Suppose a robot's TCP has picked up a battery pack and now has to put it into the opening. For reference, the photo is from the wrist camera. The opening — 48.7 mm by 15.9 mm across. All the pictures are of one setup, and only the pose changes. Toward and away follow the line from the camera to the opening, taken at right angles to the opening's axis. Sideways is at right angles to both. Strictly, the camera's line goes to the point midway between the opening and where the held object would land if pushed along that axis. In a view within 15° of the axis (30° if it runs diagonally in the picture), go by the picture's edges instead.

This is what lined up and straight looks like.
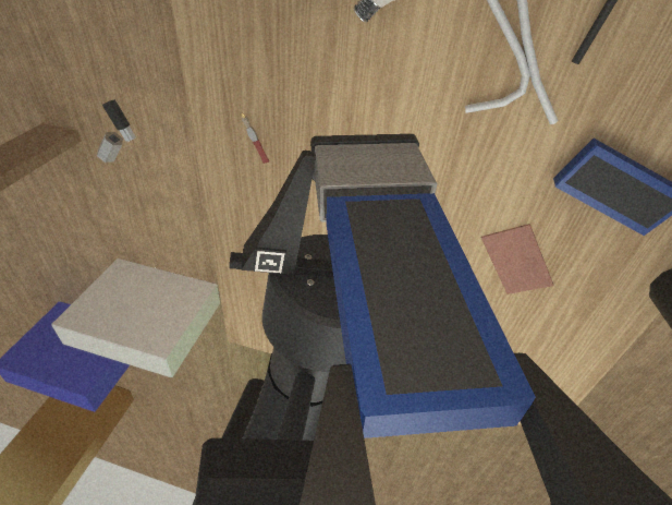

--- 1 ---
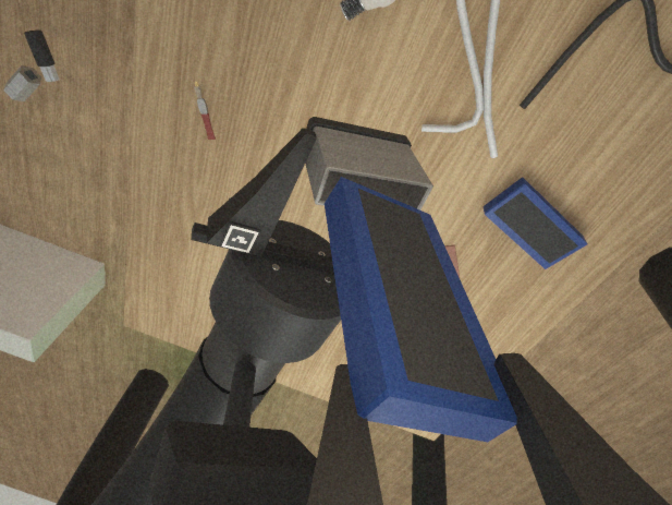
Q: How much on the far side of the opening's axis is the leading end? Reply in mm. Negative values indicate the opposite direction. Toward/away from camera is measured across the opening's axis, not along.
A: 2.7
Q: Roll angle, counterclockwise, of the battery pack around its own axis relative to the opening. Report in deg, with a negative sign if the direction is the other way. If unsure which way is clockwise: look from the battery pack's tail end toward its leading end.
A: -12
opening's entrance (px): (375, 195)
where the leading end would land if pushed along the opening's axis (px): (374, 200)

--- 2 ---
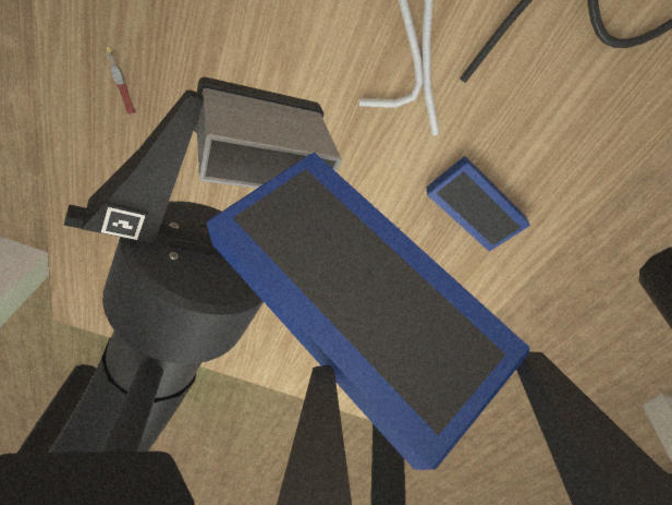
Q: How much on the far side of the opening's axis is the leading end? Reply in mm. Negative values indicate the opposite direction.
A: 0.2
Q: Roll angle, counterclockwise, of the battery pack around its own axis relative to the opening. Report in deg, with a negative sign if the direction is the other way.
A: 22
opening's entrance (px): (272, 169)
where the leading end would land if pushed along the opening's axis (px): (257, 173)

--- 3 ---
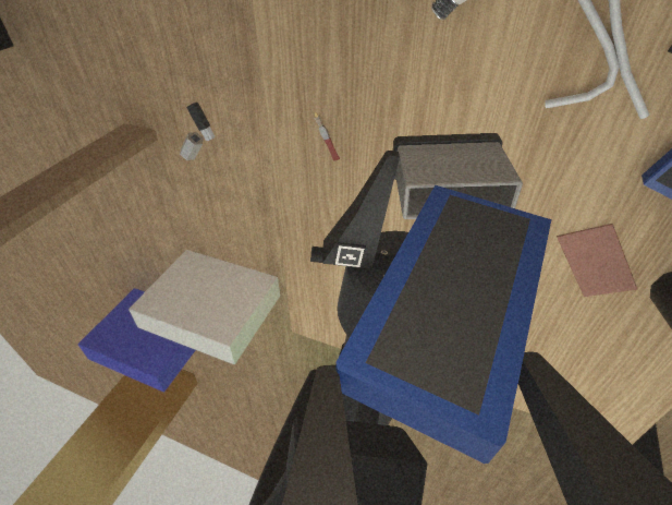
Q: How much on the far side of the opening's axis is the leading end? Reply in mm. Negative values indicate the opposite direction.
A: -2.4
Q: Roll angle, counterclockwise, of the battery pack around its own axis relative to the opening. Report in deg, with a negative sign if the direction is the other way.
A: -5
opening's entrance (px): (460, 201)
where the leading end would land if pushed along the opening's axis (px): (476, 191)

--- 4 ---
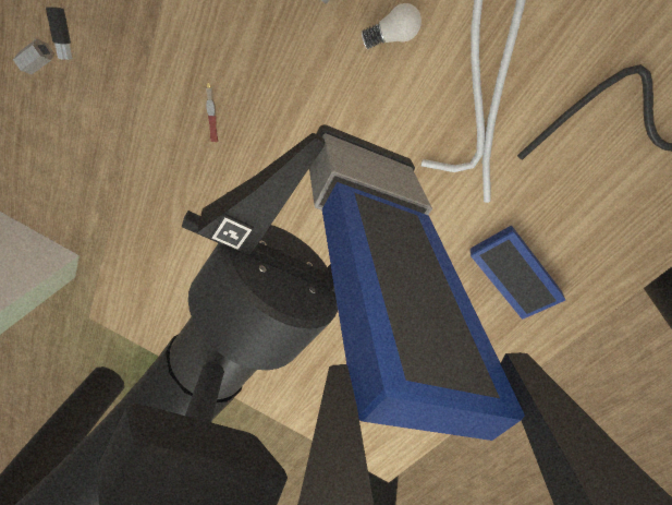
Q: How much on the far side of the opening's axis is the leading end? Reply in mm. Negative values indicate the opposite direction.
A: 0.1
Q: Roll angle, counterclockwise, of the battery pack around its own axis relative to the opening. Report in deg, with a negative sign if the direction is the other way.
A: -1
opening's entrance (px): (374, 208)
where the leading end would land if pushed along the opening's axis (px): (375, 208)

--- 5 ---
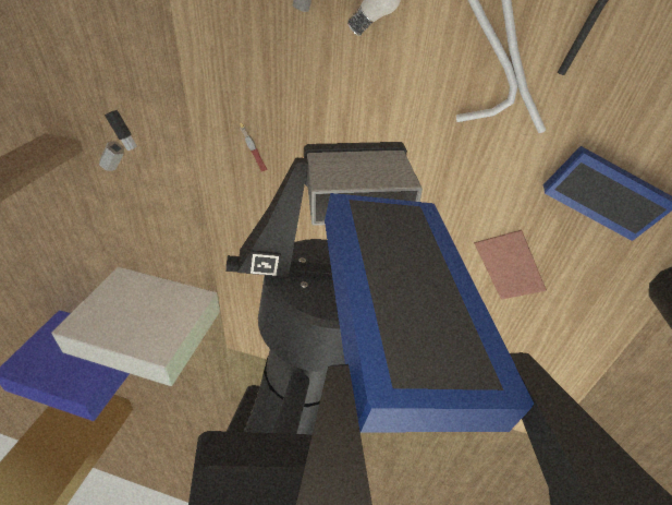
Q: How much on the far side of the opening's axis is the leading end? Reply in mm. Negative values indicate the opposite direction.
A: -4.0
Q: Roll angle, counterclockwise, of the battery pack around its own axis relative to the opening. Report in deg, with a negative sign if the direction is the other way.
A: -9
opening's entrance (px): (366, 207)
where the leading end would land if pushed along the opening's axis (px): (374, 197)

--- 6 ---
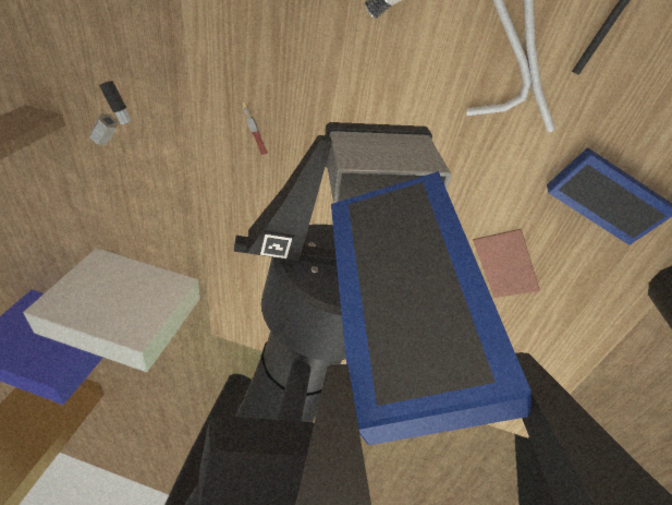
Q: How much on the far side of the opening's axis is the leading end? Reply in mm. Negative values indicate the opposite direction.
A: -2.8
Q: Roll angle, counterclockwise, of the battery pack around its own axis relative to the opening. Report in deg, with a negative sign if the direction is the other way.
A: 24
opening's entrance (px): (392, 190)
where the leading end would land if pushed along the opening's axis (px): (383, 188)

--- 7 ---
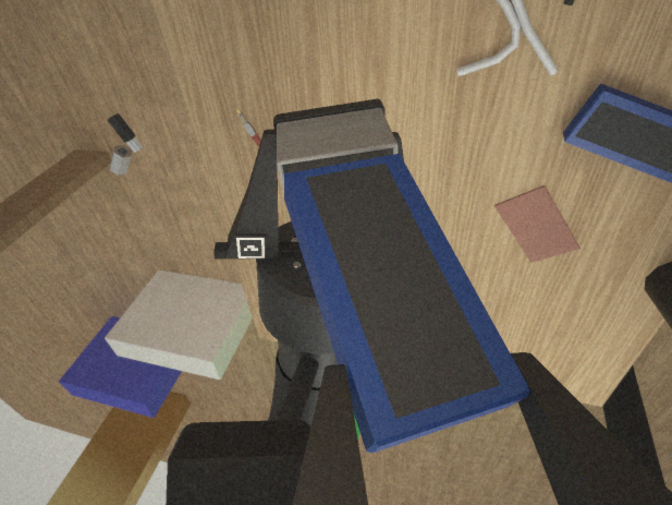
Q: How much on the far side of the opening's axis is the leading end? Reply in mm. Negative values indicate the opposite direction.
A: -7.7
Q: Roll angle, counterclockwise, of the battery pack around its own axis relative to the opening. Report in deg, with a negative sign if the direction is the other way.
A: -8
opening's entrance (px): (339, 172)
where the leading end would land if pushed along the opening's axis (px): (337, 157)
